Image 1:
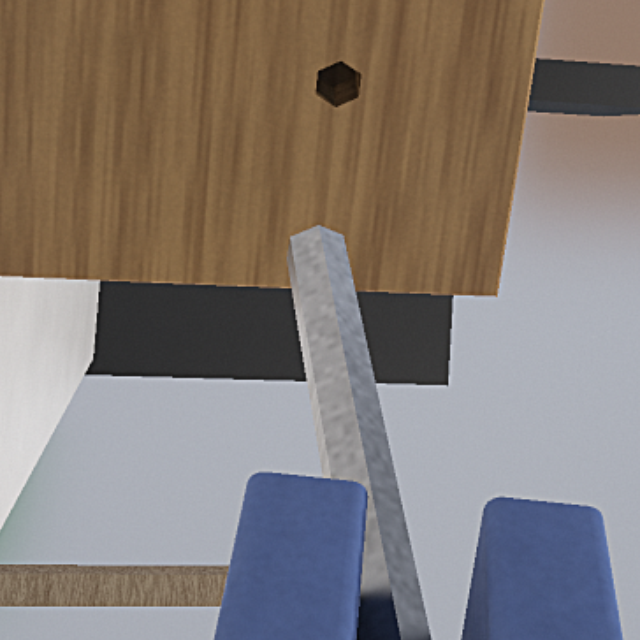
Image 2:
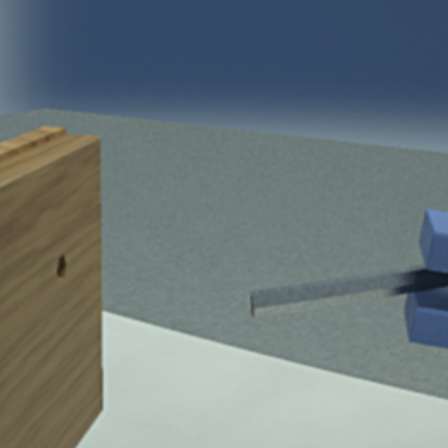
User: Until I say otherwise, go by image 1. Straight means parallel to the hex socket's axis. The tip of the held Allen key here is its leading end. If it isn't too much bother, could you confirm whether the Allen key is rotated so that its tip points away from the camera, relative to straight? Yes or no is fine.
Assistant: No

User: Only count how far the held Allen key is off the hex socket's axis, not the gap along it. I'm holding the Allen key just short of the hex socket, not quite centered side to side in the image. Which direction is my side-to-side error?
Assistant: Leftward.

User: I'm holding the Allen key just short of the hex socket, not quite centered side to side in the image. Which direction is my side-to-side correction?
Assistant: Rightward.

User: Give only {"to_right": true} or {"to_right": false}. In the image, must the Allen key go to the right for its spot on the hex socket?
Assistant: {"to_right": true}

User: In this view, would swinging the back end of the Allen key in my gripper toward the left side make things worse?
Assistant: No

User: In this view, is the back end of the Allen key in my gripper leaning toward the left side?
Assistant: No

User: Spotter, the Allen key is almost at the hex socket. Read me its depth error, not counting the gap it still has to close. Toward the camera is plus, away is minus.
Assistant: +1 mm

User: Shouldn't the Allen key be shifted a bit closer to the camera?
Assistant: No
